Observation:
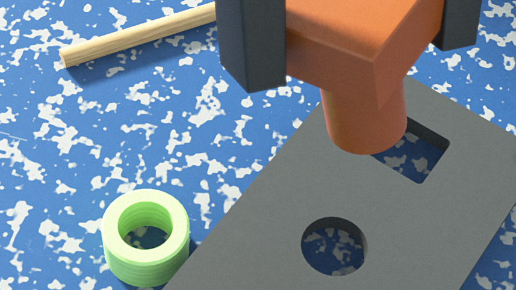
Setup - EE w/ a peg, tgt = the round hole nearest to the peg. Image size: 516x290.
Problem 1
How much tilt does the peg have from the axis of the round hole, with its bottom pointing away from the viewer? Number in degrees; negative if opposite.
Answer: -1
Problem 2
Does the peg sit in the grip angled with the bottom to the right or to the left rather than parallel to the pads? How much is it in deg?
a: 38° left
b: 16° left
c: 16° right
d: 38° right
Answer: c
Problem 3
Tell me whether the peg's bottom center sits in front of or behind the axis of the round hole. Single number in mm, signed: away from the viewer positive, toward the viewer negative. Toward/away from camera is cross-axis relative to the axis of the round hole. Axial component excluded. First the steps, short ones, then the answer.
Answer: Bottom at (366, 123), round hole at (334, 245)
Gap along the axis ≈ 64.4 mm
Pushed straight in, it lands at (333, 246)
Its miss has a component of 0.4 px toward the viewer
Scale that way ≈ 2.88 px/mm
Offset = 0.4 / 2.88 = 0.1 mm
Final answer: -0.1
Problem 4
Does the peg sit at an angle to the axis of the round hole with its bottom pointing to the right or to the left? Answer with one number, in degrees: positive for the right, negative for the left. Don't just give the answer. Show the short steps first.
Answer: Bottom at (366, 123)
30 mm back along its center line: (355, 38)
If it were straight, that would be at (387, 45)
The difference has a component of 33.7 px to the left
At about 4.48 px/mm, that's 33.7 / 4.48 = 7.5 mm
Its top leans asin(7.5 / 30) = 14° that way, so its bottom points to the right
Final answer: 14
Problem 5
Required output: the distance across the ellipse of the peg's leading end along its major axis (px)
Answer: 80 px
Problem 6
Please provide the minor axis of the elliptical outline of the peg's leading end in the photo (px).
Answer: 61 px
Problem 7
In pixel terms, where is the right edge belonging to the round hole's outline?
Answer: (367, 254)
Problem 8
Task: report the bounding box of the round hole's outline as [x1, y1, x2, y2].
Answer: [300, 216, 367, 276]
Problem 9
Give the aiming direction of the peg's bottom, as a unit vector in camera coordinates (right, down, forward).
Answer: [0.18, 0.60, 0.78]
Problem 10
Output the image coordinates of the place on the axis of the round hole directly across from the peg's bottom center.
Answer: (367, 123)
